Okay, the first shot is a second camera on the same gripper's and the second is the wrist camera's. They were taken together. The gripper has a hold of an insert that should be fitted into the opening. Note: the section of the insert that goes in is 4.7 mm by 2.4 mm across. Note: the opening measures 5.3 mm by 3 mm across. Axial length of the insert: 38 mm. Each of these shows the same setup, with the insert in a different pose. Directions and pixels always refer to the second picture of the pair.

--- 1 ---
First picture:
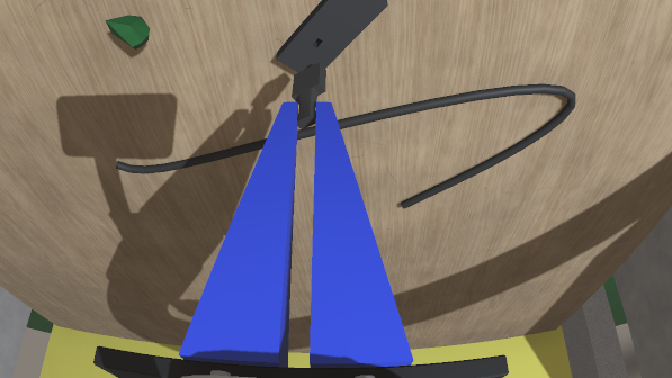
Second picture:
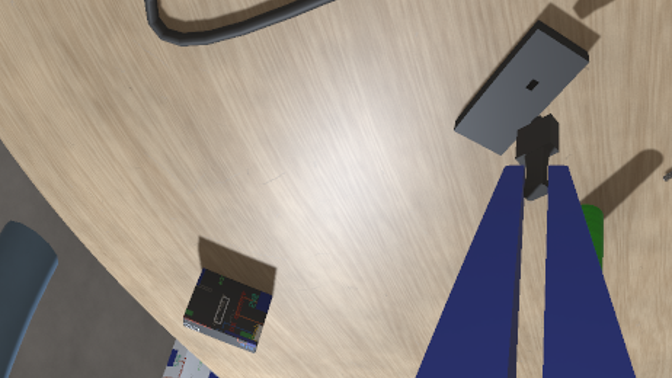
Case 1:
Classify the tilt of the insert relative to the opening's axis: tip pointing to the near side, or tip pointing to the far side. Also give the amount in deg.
0°
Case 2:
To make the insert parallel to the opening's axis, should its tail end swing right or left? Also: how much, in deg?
0°
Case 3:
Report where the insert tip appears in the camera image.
(538, 117)
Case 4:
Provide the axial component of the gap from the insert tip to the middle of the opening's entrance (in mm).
19

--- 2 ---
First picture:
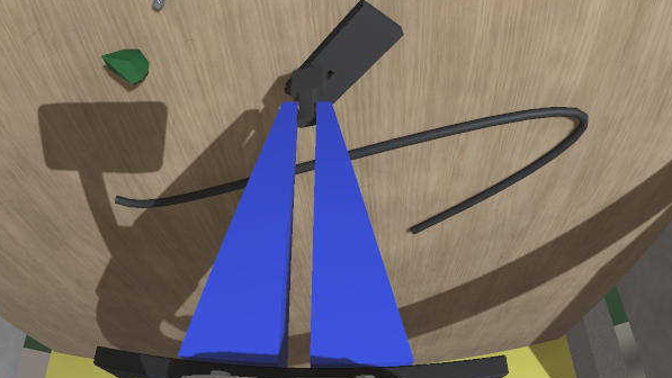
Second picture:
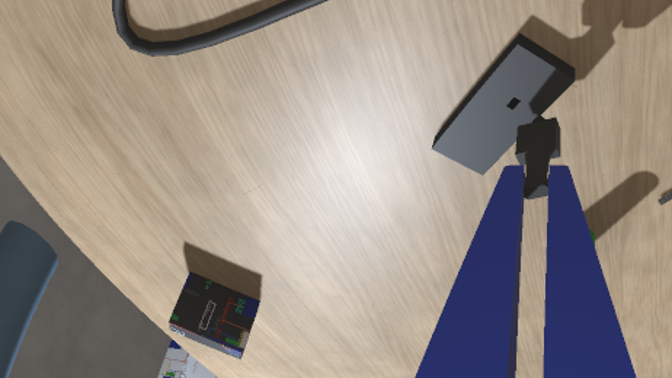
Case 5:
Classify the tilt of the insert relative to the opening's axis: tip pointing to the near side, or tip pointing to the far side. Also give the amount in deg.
2° to the far side
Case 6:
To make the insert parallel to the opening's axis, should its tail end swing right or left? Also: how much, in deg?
1° left
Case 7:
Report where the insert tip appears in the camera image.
(539, 117)
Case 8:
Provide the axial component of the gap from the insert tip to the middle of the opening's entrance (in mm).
0

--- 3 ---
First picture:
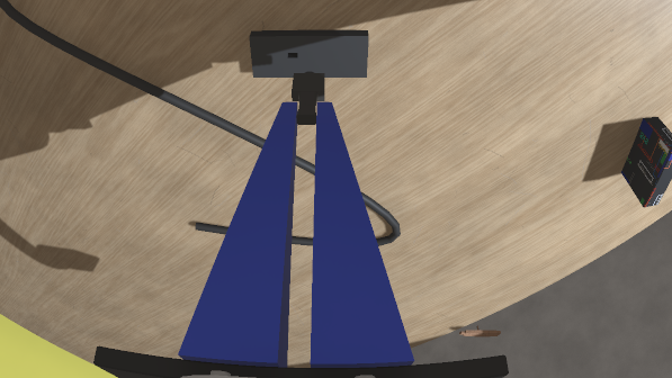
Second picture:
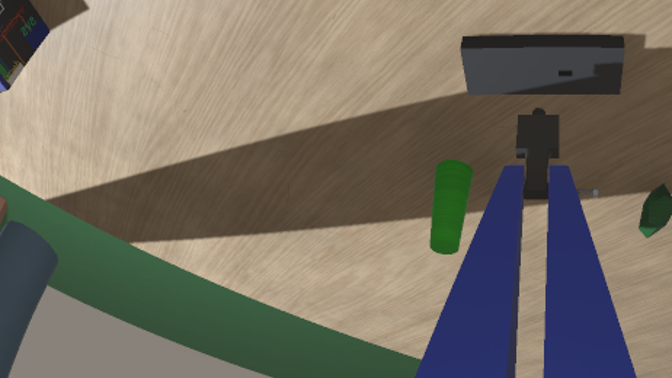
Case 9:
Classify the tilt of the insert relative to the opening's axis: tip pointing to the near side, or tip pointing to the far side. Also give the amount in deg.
1° to the far side
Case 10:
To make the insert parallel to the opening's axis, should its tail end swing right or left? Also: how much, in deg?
0°
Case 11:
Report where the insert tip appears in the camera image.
(539, 109)
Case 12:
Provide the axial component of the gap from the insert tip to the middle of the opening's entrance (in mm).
18

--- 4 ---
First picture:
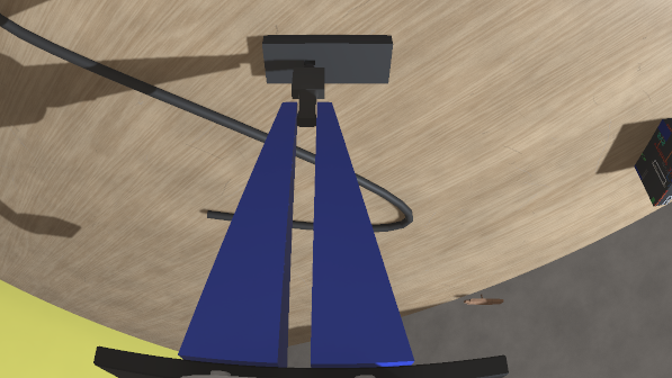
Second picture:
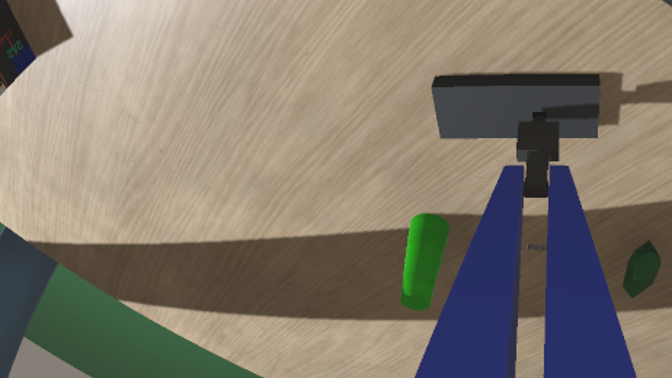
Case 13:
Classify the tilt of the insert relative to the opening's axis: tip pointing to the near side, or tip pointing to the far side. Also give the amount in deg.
0°
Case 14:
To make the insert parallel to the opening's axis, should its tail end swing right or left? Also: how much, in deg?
0°
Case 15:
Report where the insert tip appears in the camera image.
(539, 117)
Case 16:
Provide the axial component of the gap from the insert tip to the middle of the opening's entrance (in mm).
2

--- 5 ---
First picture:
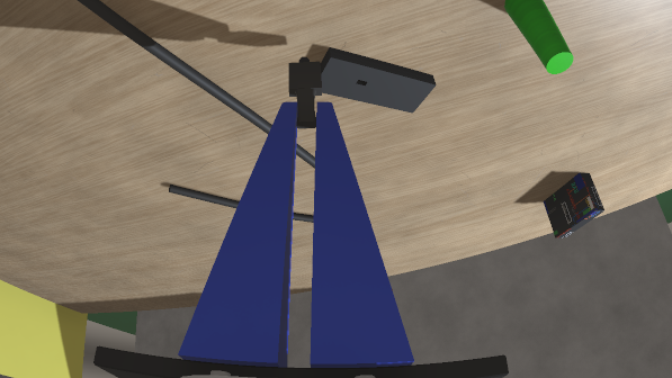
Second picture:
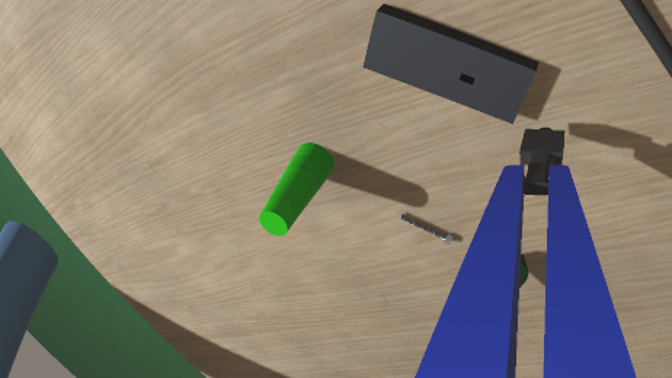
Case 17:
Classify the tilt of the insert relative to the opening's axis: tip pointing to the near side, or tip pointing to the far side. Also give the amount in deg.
3° to the far side
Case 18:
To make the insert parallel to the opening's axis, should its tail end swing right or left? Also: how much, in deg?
0°
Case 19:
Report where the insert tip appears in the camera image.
(546, 128)
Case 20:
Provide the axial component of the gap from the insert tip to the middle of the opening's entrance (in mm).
0
